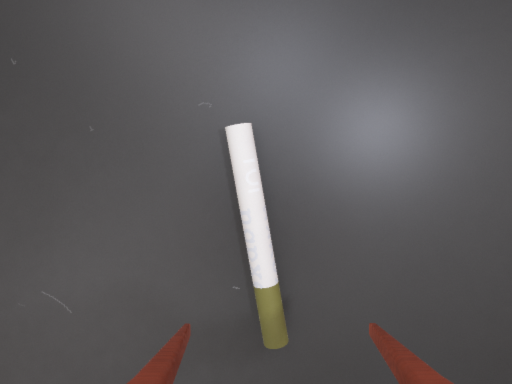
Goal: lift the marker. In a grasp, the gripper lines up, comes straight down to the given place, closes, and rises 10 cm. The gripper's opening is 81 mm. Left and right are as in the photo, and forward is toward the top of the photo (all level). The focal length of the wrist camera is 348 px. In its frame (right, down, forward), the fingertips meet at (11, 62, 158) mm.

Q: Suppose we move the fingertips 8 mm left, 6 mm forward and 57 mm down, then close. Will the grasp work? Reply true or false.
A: false

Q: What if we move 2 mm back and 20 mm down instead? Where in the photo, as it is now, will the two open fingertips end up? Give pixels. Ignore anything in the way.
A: (198, 312) and (356, 311)

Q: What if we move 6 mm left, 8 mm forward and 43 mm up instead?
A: (145, 370) and (392, 369)

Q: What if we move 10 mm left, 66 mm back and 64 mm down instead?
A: (196, 376) and (319, 376)

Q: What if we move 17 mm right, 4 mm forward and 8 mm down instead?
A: (228, 313) and (399, 312)
